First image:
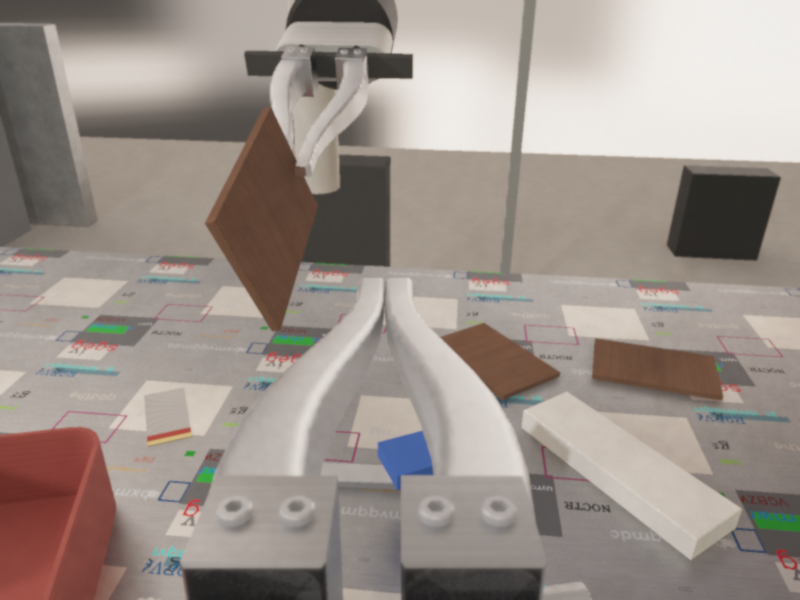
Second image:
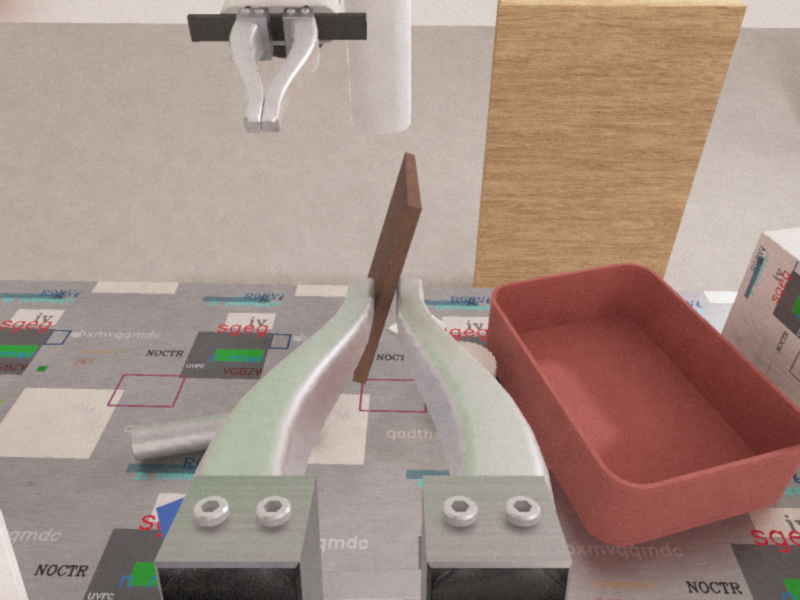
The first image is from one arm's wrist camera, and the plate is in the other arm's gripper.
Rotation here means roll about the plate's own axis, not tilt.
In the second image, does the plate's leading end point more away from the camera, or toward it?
away

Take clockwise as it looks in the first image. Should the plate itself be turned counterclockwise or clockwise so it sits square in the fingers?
clockwise

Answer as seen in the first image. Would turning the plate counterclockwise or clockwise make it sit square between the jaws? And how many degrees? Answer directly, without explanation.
17° clockwise

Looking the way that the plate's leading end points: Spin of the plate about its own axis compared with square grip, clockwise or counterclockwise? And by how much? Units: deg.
17° clockwise
